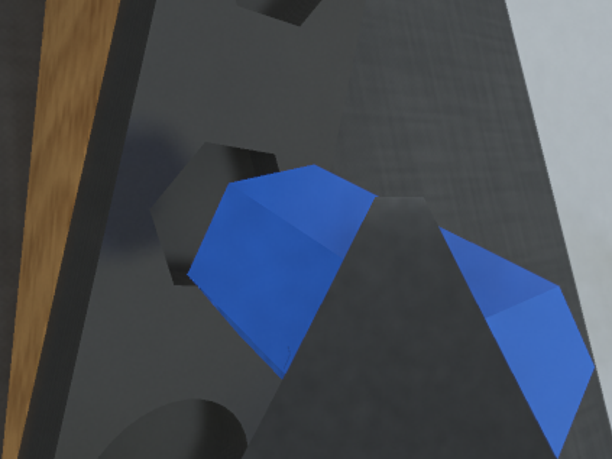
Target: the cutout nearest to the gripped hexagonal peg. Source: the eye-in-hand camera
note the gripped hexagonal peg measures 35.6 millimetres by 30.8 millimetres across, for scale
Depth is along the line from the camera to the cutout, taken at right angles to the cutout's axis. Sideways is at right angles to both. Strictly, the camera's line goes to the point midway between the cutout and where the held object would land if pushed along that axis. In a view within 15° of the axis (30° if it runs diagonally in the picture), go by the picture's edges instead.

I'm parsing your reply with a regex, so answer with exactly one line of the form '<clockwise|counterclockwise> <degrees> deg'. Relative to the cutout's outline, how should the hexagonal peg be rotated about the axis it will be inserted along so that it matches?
clockwise 20 deg
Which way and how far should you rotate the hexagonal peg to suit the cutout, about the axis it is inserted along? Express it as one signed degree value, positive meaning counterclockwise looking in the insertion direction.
-20°
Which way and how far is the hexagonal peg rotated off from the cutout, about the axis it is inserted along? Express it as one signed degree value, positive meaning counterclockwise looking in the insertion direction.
+20°
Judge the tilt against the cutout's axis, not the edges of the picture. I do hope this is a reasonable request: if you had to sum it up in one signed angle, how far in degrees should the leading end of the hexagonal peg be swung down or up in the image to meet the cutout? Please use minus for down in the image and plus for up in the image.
-7°
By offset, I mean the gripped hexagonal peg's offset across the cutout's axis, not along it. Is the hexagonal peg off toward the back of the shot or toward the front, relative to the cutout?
Toward the front
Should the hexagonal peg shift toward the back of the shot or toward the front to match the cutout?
Toward the back
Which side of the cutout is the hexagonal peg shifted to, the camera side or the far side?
The camera side, 6 mm.
